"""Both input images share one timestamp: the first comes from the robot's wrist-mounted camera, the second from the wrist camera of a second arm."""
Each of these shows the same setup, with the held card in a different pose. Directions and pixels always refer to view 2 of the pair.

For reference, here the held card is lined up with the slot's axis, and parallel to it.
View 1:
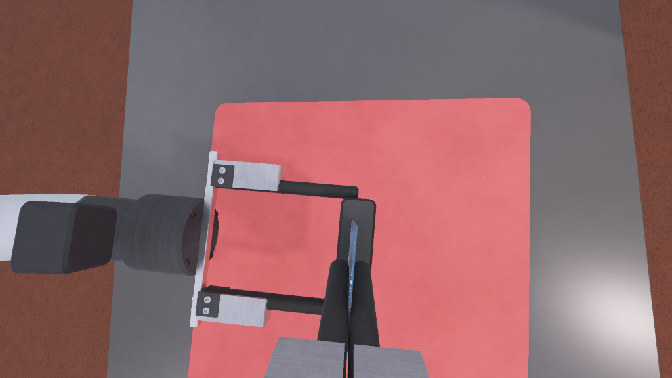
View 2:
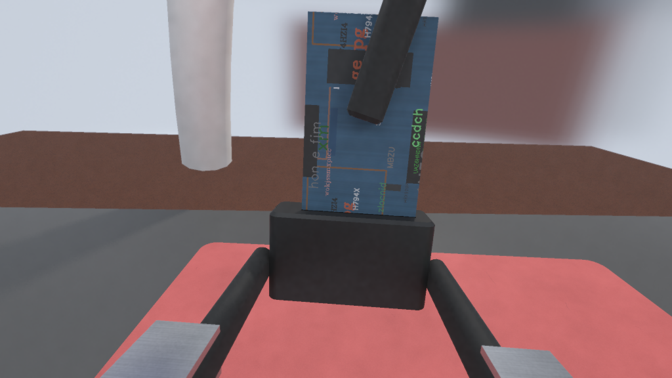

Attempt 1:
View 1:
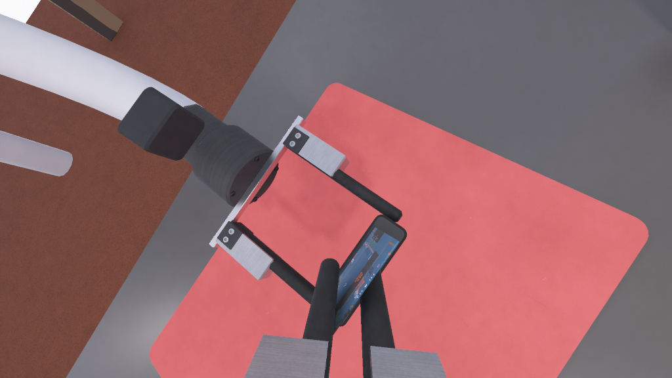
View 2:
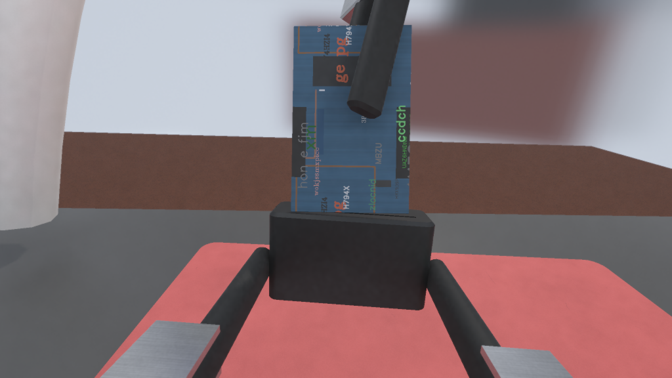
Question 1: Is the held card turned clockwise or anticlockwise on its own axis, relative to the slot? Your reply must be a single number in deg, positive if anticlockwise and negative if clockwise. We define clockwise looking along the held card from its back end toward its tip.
-1

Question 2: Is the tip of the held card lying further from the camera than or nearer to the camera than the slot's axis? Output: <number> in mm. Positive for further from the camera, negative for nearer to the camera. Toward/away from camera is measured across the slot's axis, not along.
-5

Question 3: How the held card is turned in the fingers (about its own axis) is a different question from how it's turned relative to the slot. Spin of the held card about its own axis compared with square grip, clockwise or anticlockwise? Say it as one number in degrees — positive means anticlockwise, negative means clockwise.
-31

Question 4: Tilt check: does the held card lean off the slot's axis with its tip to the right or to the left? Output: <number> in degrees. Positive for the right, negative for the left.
3

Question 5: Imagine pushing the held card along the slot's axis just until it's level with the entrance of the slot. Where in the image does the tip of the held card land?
(349, 215)

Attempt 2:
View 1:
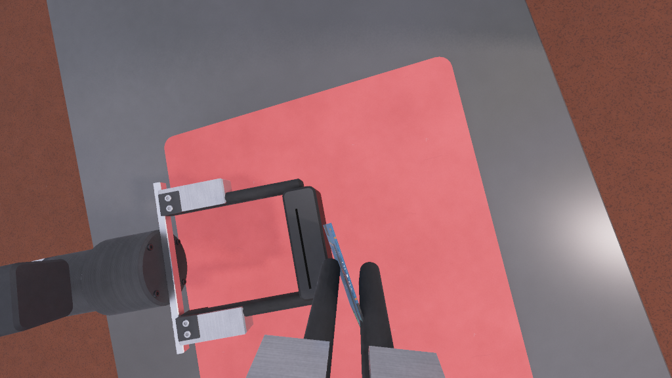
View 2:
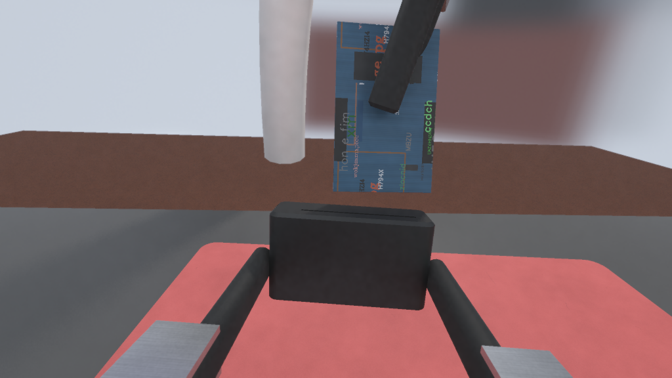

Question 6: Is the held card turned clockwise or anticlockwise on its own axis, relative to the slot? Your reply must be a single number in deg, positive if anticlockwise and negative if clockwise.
8

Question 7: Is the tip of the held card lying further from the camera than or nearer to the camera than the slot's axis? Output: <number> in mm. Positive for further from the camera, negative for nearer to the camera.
22

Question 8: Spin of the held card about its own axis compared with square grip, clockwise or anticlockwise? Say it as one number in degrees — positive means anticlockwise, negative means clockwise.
24

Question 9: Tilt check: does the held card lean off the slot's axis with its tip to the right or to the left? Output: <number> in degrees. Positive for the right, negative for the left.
3

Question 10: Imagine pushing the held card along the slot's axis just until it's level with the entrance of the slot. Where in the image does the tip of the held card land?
(381, 203)

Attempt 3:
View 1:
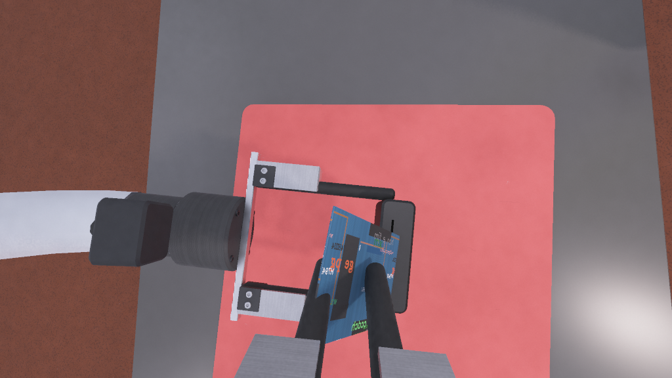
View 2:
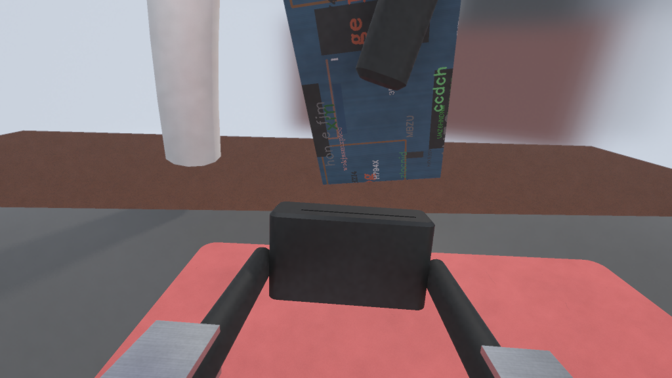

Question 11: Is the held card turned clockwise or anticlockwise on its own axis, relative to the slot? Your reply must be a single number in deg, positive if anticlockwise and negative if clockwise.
-3

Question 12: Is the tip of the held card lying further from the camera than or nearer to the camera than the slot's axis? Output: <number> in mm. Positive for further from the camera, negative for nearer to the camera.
1

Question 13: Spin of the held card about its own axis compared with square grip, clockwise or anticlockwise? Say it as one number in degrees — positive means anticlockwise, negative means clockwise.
-7

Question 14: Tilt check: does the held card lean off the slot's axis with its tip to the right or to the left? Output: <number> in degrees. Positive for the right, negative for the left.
7

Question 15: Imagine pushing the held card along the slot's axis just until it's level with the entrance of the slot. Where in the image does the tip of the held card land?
(377, 214)

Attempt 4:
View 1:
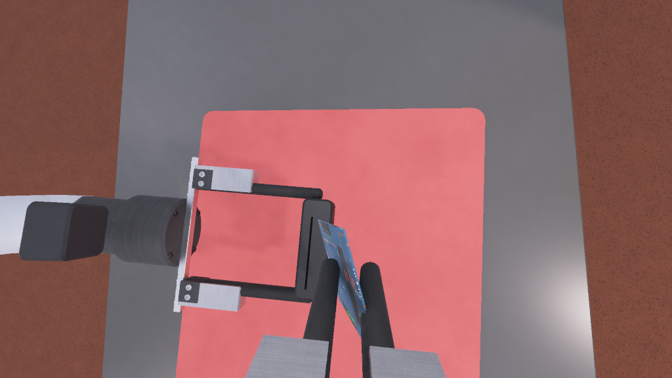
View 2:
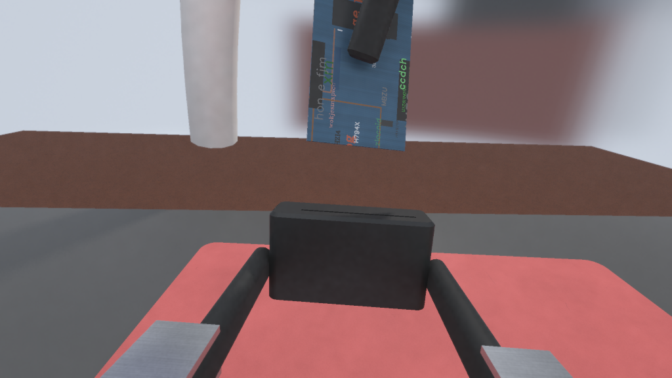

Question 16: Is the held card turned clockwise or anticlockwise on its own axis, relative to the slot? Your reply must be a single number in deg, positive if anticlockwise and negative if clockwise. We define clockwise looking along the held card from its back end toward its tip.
20

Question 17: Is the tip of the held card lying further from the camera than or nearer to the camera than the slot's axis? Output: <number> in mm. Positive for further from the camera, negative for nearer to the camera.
17

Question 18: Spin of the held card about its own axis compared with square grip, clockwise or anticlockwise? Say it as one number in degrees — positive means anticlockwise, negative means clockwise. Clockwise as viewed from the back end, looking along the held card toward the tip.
20

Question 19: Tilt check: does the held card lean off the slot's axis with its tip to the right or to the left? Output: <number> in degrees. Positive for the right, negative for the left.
1

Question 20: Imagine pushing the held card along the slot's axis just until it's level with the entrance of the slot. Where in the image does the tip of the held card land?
(354, 204)

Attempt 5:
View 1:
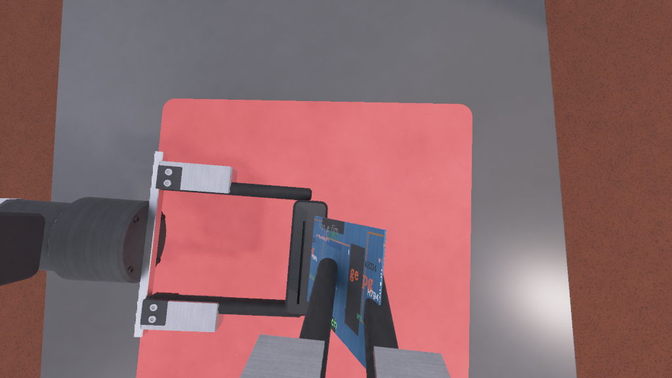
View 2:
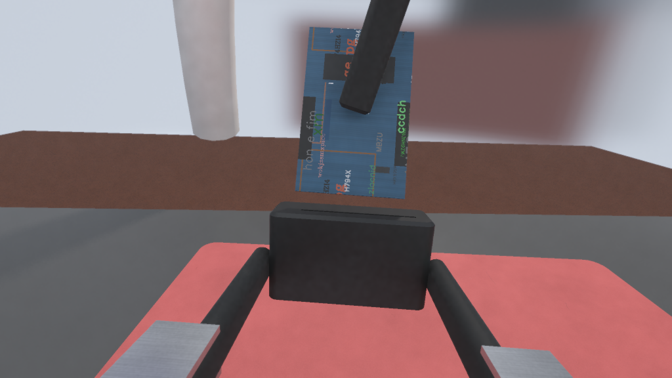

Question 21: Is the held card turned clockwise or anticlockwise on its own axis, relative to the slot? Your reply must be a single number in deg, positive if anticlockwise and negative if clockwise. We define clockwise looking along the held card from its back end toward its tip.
-1

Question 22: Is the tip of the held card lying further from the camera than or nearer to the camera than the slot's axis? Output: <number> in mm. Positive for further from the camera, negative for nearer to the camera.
6

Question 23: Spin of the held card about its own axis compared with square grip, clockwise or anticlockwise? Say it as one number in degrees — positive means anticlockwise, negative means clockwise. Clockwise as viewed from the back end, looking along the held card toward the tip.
0

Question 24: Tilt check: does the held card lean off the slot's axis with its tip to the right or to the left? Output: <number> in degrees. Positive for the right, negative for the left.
0

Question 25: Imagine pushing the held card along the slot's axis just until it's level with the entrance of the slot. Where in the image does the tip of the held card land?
(348, 209)
